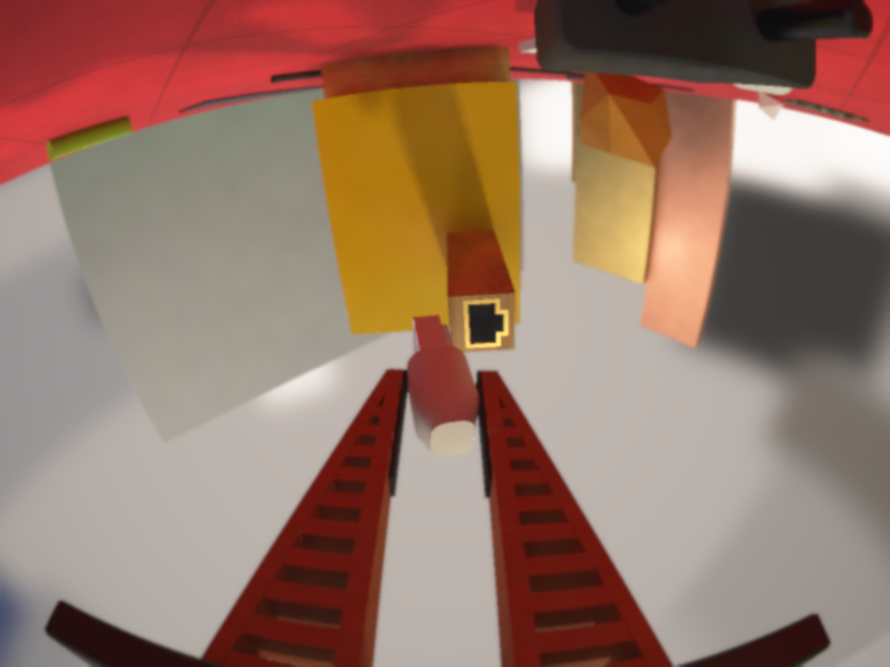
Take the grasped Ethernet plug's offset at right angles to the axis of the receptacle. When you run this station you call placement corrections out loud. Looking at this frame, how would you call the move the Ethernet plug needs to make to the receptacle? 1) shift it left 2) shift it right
2
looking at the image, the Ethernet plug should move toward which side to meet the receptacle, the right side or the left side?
the right side
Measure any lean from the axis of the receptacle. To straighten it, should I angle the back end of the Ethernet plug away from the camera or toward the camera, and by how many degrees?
Toward the camera, 9 degrees
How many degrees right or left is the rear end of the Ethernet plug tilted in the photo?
11° right.
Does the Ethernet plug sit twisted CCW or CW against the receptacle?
It sits twisted 5° CW.
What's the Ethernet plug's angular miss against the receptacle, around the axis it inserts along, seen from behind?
5 degrees clockwise
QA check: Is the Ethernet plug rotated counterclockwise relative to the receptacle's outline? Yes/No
No
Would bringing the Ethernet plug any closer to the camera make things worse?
No
